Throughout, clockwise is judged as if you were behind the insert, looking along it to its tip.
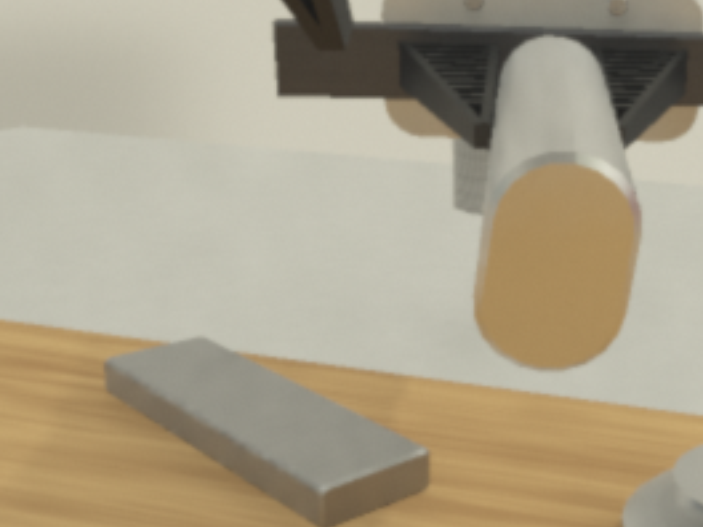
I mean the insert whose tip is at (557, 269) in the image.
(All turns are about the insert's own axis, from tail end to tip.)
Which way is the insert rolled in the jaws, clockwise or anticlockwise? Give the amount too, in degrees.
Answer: Anticlockwise, 8°
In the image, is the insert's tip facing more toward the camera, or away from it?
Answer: Toward
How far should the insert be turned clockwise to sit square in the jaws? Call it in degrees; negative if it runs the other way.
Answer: +8
